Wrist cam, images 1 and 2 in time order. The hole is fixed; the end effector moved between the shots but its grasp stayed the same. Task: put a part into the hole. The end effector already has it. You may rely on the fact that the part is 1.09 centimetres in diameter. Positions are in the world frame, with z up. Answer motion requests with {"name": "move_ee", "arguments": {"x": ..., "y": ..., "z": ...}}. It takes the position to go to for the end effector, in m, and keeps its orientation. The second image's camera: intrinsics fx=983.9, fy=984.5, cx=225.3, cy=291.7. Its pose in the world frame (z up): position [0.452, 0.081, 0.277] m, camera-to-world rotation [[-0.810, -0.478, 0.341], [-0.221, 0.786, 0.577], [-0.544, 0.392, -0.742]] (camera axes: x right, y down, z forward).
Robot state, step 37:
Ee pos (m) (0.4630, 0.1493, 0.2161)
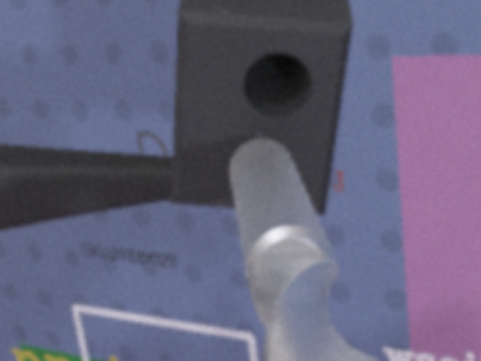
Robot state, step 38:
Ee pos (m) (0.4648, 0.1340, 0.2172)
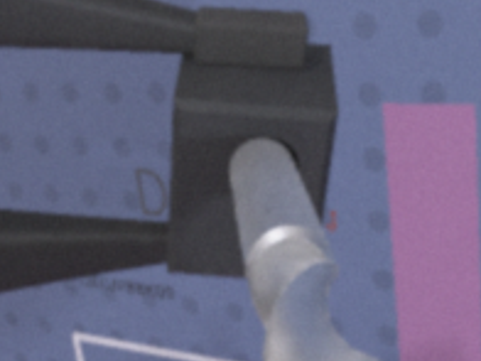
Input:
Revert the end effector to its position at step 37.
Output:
{"name": "move_ee", "arguments": {"x": 0.4630, "y": 0.1493, "z": 0.2161}}
